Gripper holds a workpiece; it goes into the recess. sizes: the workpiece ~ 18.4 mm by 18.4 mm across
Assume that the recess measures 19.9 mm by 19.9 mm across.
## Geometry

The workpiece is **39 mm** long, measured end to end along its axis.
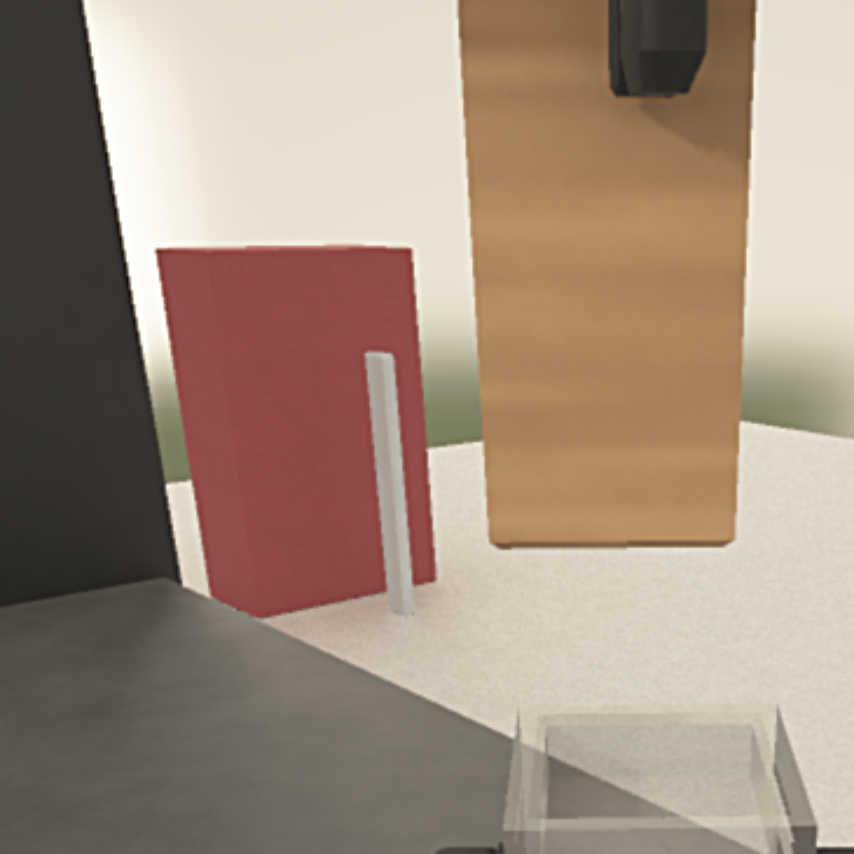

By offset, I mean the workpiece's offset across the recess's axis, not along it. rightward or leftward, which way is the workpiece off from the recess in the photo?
leftward
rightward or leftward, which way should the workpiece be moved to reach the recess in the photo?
rightward
